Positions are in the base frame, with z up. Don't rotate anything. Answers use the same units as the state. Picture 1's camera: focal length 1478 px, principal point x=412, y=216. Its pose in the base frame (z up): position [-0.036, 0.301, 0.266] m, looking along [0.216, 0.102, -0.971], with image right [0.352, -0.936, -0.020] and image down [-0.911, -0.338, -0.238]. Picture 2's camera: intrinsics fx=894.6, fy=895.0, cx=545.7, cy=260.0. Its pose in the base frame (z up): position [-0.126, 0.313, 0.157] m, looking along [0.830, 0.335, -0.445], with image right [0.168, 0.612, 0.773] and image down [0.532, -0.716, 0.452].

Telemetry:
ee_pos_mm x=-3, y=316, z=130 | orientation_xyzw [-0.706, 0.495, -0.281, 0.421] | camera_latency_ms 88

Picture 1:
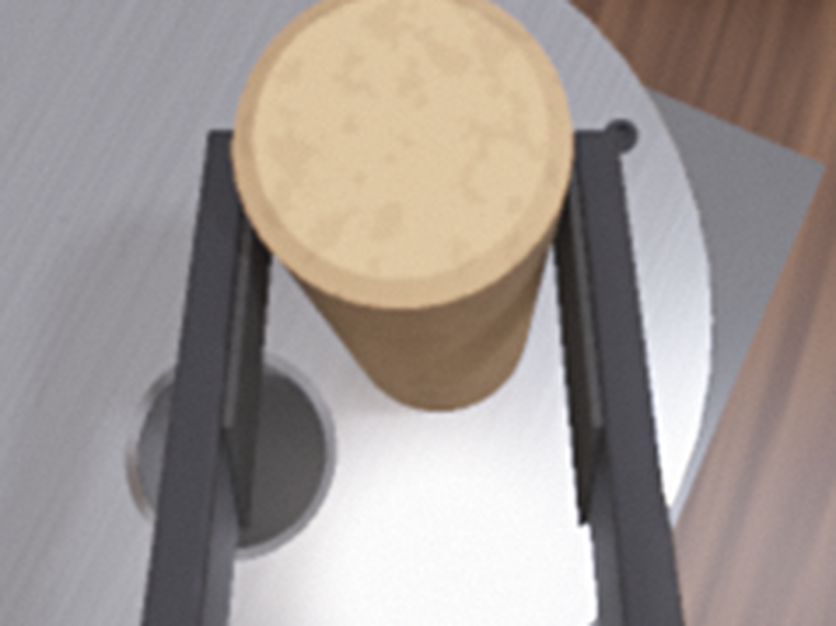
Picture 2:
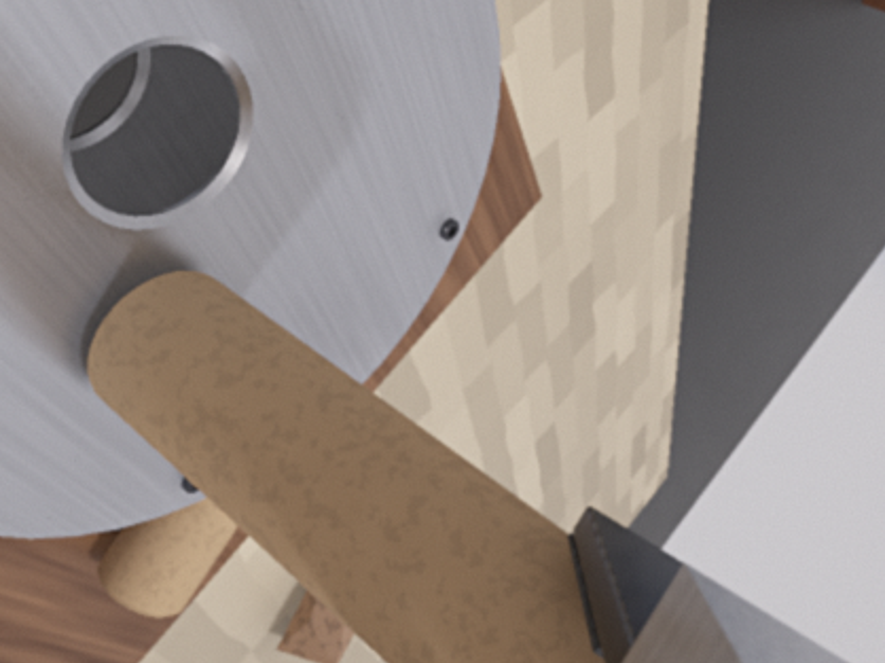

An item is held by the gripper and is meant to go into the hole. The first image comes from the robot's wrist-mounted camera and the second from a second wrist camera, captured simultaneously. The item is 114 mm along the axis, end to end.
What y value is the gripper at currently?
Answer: 316

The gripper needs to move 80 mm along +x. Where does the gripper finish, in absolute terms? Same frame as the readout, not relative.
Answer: x=77, y=316, z=130

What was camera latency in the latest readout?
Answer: 88 ms

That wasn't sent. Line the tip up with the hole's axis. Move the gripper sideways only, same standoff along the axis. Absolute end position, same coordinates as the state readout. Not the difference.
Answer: x=-32, y=339, z=130
